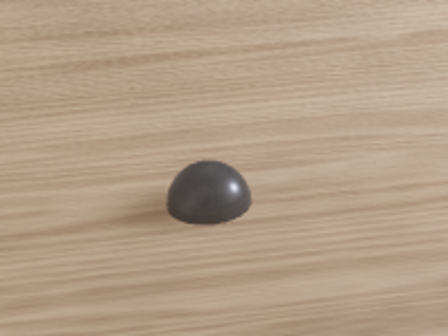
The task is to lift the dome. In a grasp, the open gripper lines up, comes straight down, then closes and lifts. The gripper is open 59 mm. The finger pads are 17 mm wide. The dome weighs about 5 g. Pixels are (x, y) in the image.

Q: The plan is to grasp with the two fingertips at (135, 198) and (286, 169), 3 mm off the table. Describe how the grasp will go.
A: It's held firmly, and lifts cleanly.
